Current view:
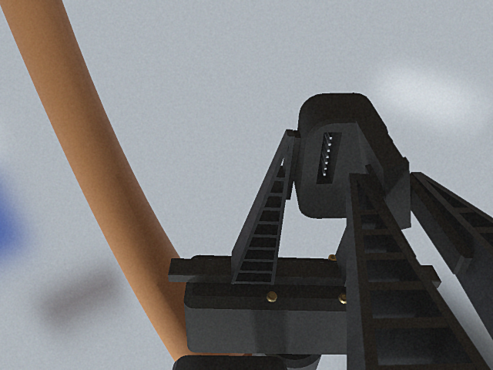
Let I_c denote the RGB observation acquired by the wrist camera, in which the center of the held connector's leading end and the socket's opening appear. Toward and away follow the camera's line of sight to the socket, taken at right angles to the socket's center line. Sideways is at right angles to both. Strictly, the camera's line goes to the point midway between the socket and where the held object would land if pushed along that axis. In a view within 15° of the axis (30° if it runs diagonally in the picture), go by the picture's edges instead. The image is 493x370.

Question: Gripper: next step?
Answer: Twist the held connector 18° clockwise, as seen from its back end. Move the held connector 12.3 mm left and 8.8 mm farther from the camera. Then slide it straight in.
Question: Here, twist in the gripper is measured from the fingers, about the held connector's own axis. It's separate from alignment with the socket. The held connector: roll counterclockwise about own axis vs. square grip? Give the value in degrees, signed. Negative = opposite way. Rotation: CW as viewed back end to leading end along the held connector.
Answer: +18
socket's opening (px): (328, 159)
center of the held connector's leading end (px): (368, 147)
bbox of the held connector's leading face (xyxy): [355, 114, 380, 176]
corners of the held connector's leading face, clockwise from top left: (355, 120), (374, 114), (380, 171), (363, 176)
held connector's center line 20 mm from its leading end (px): (395, 195)
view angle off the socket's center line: 38°
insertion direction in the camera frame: [-0.02, -0.64, 0.77]
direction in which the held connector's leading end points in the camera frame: [-0.05, -0.65, 0.76]
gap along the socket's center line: 13.1 mm
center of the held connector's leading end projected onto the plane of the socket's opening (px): (356, 123)
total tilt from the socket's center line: 2°
